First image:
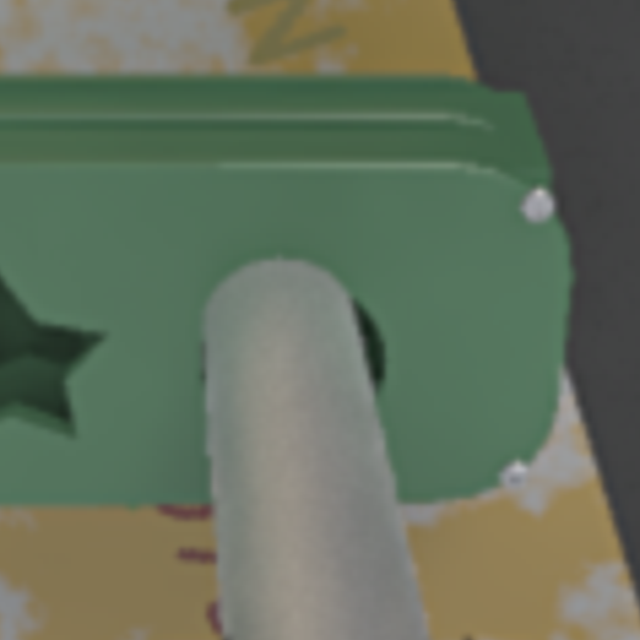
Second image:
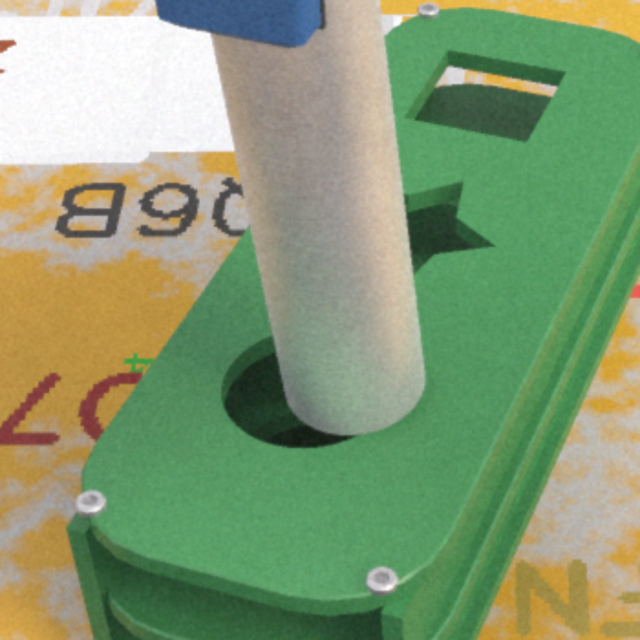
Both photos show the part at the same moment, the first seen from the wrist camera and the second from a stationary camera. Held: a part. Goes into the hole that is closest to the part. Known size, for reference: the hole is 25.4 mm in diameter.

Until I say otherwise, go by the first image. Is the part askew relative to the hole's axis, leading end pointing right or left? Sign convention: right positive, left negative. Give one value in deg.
-4.9
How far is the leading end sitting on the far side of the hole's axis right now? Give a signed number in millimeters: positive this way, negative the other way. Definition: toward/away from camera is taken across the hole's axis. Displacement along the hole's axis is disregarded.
-6.4
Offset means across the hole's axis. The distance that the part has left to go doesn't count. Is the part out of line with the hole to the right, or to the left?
left
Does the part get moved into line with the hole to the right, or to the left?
right
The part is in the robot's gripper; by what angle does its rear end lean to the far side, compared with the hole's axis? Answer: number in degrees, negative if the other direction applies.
1.4
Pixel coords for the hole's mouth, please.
(293, 363)
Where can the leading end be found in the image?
(278, 325)
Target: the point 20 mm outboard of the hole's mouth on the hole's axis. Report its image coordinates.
(293, 446)
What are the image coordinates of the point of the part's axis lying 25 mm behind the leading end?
(294, 434)
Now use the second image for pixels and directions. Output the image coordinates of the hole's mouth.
(309, 386)
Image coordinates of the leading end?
(355, 382)
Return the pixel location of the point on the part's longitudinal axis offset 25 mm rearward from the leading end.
(334, 254)
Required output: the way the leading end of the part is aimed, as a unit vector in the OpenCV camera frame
[0.07, 0.66, 0.75]
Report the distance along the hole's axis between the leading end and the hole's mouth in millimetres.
1.1 mm
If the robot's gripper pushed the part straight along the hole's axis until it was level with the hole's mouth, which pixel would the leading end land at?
(355, 387)
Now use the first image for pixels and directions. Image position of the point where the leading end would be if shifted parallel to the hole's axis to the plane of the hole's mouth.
(278, 321)
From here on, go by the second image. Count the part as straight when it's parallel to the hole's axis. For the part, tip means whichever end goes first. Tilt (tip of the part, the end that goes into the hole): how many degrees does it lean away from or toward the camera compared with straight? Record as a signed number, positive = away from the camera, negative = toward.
3.8°
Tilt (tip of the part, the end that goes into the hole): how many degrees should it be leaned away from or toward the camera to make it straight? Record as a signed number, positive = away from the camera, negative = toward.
-3.8°
